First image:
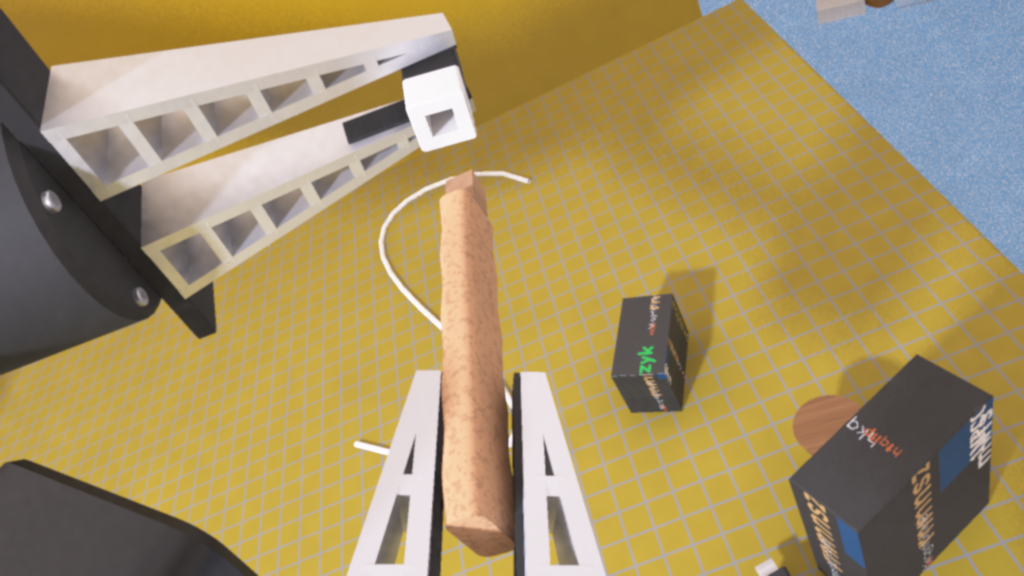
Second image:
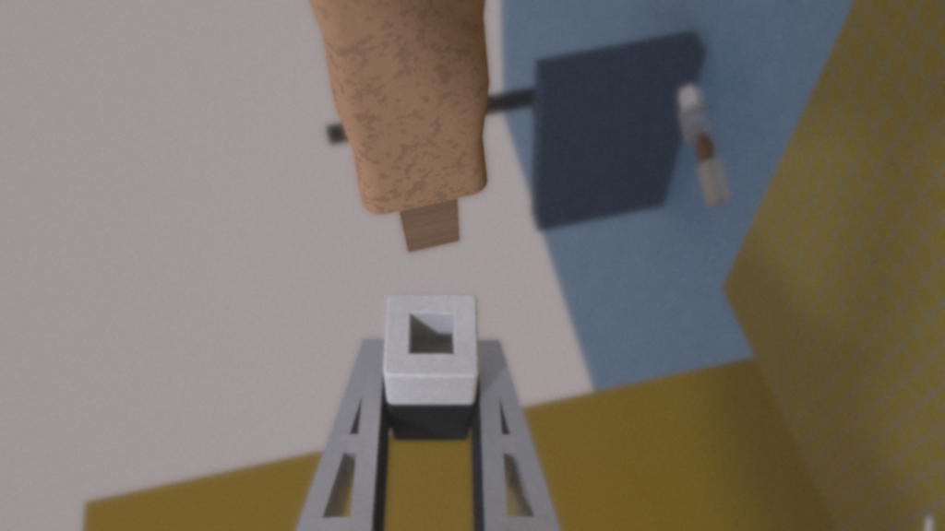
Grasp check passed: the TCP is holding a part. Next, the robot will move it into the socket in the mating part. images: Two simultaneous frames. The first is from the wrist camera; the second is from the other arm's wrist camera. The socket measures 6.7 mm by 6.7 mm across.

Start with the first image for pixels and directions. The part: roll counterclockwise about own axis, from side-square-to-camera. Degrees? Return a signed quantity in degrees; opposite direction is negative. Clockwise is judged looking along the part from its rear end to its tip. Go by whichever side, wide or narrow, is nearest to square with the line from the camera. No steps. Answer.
26

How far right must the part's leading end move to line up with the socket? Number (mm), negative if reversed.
-2.5

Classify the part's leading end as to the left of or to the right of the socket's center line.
Right

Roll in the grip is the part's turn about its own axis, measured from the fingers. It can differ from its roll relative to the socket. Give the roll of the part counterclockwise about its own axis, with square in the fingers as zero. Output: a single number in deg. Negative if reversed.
28

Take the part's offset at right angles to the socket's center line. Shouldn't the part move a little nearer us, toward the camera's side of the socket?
No

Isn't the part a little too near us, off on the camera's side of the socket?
Yes

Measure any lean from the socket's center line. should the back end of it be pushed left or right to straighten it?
right

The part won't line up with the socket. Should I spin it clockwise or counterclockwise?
Spin it 13° clockwise.

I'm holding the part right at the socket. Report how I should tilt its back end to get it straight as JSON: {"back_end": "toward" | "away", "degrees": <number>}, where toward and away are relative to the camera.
{"back_end": "away", "degrees": 3}
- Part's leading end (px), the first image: (465, 185)
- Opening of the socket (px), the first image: (442, 123)
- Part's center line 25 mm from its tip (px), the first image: (469, 264)
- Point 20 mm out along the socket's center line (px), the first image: (452, 177)
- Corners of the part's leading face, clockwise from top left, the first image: (445, 180), (471, 168), (485, 189), (459, 200)
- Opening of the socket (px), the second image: (431, 332)
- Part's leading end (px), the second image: (428, 226)
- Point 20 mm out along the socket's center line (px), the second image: (432, 262)
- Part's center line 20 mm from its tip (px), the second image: (415, 124)
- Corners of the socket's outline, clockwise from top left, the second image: (410, 312), (454, 313), (454, 353), (408, 352)
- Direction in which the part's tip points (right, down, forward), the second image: [0.01, 0.45, 0.89]
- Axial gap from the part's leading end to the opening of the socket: 24.4 mm
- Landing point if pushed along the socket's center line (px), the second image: (428, 317)
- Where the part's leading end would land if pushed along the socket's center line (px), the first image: (452, 118)
